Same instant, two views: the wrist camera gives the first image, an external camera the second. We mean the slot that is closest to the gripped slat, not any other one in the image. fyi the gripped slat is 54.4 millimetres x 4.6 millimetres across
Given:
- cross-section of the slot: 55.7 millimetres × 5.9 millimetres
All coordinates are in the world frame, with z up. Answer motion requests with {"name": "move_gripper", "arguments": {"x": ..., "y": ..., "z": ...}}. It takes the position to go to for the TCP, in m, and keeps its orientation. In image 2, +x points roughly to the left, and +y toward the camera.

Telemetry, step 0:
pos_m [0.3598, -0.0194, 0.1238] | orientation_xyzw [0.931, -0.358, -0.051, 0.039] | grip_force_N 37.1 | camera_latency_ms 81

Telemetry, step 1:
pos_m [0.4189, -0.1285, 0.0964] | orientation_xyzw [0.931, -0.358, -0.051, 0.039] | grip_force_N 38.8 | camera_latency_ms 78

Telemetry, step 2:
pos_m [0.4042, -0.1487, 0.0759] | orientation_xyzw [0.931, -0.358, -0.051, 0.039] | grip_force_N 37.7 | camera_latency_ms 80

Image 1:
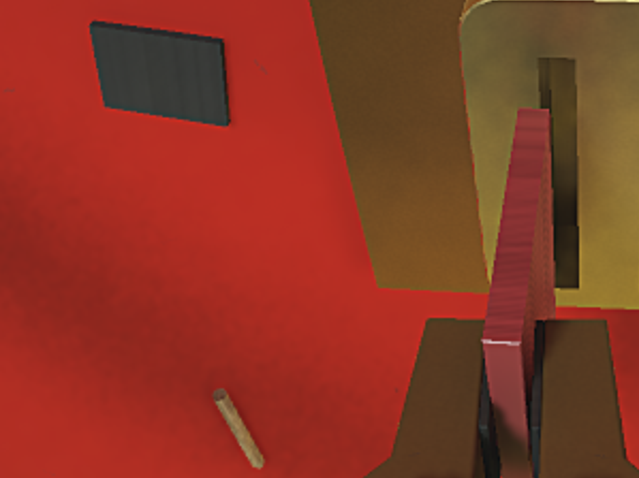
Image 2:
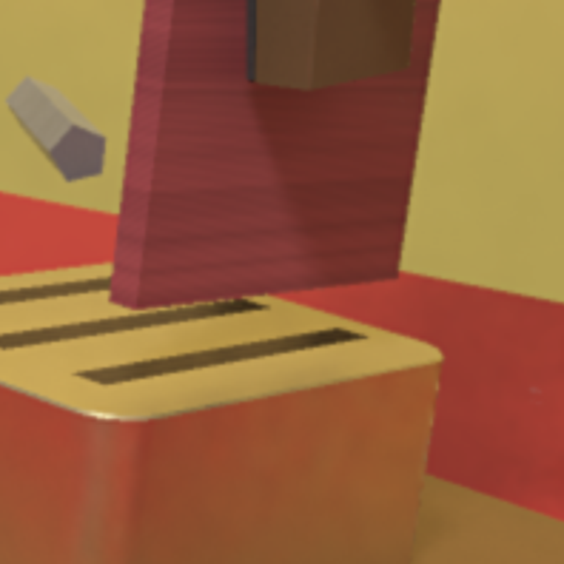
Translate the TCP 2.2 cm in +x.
{"name": "move_gripper", "arguments": {"x": 0.4262, "y": -0.1487, "z": 0.0759}}
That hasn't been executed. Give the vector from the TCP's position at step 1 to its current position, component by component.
[-0.0147, -0.0202, -0.0205]
